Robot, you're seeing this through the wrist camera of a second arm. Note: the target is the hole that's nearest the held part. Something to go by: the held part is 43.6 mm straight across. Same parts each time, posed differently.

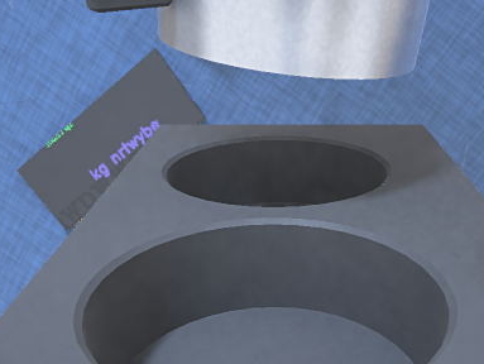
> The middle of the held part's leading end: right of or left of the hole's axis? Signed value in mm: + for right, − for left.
+2

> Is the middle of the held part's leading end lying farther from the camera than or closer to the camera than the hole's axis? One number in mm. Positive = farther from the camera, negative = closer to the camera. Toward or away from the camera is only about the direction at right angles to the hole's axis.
-6

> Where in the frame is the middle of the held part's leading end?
(288, 46)

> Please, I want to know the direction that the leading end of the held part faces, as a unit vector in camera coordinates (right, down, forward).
[-0.11, 0.82, 0.56]

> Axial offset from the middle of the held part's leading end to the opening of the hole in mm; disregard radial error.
23 mm

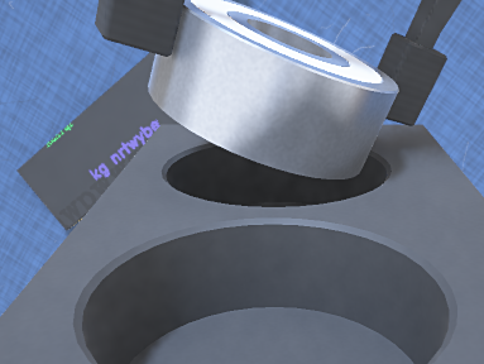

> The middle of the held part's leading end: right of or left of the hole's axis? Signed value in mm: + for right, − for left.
-3

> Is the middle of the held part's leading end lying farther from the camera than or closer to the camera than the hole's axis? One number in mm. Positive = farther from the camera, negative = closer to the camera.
+1

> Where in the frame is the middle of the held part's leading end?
(260, 123)

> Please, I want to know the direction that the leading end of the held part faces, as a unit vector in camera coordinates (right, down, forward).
[-0.36, 0.78, 0.51]

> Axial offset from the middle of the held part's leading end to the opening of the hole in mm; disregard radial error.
8 mm

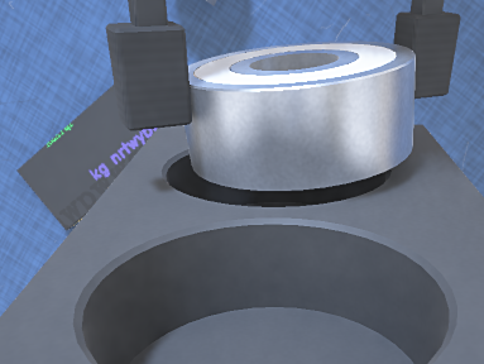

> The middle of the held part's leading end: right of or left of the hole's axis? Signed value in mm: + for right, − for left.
+5

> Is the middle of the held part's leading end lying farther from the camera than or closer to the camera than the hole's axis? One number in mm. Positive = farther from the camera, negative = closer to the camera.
0

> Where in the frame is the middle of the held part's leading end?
(300, 149)

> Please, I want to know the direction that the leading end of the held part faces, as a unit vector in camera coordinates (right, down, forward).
[0.09, 0.84, 0.54]

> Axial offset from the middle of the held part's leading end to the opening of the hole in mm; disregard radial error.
3 mm

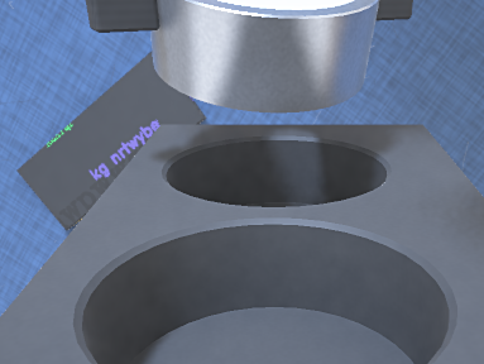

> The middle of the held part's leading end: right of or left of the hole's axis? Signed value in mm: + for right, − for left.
-3

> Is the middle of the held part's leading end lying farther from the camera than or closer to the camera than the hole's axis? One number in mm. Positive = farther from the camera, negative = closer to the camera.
+14

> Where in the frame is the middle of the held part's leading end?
(260, 64)

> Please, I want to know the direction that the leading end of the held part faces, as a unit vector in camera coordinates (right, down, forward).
[-0.10, 0.71, 0.70]

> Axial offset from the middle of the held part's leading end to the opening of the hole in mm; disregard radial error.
17 mm

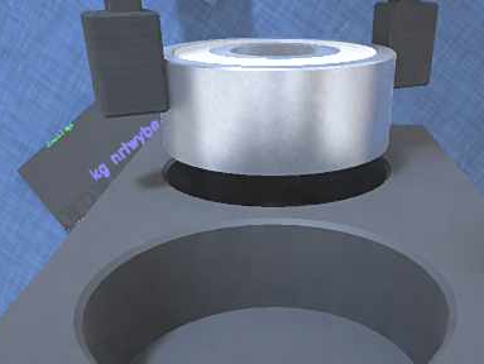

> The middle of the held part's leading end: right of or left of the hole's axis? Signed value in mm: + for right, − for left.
0

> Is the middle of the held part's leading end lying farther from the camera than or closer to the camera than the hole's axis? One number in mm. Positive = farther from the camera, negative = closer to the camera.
0

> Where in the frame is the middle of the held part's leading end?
(276, 140)

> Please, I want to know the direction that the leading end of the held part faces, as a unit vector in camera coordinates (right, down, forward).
[0.00, 0.85, 0.52]

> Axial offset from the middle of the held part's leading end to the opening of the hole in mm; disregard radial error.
5 mm

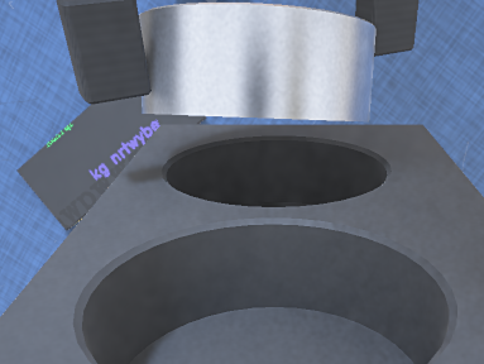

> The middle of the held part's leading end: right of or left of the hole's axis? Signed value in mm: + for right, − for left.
-4

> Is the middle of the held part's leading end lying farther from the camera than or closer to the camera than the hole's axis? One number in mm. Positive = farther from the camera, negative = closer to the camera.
+2

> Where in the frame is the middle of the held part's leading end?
(257, 117)

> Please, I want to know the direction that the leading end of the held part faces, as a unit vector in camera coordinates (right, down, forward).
[-0.03, 0.95, 0.32]

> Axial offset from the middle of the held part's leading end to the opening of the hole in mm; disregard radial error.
9 mm

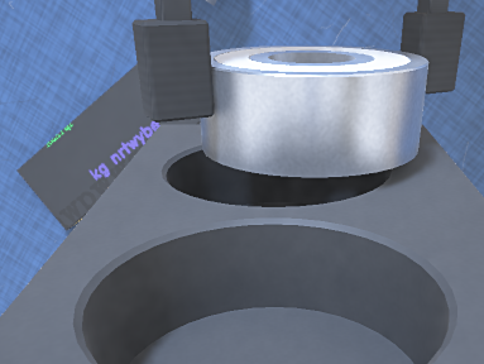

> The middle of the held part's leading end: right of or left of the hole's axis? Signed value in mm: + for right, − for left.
+7

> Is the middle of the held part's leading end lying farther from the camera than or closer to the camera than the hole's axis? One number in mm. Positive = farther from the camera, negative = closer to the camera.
+3

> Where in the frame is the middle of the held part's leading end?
(309, 144)

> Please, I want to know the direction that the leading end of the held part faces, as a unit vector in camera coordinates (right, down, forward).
[0.00, 0.86, 0.51]

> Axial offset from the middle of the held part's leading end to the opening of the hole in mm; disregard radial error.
3 mm

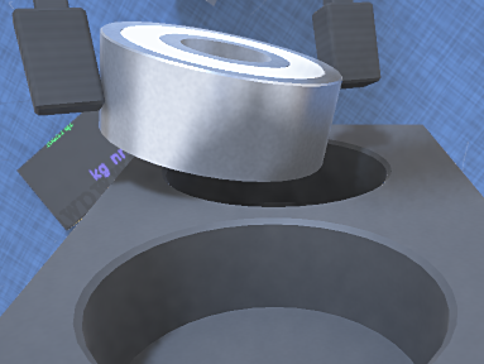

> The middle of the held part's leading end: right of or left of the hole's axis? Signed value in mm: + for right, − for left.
-12

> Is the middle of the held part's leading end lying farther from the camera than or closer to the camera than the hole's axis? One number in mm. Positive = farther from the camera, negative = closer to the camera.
+1

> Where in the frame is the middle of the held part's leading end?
(215, 138)

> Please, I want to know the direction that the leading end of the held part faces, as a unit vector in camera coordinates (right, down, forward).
[-0.20, 0.83, 0.52]

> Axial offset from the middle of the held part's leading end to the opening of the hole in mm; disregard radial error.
5 mm
